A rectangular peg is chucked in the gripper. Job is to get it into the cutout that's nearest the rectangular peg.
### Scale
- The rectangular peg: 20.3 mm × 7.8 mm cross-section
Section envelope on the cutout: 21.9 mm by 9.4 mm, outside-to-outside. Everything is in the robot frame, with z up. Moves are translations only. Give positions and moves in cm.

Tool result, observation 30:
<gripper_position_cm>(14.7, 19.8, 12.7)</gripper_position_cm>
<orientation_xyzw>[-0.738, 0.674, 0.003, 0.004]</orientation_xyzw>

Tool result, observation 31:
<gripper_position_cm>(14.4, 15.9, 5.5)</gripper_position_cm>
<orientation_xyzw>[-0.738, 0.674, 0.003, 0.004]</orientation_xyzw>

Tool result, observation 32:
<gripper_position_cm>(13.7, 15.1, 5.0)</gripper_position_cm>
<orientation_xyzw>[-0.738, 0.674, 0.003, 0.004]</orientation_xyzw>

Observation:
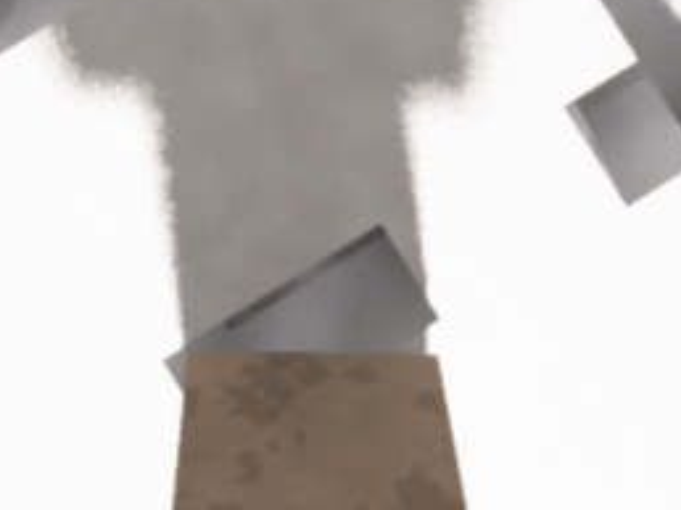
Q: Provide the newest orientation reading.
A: [-0.738, 0.674, 0.003, 0.004]
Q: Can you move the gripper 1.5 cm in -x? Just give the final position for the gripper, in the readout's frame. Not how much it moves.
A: (12.2, 15.1, 5.0)
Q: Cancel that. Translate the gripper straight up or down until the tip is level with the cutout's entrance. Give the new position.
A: (13.7, 15.1, 4.6)
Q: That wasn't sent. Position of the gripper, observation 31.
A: (14.4, 15.9, 5.5)
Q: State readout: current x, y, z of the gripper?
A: (13.7, 15.1, 5.0)
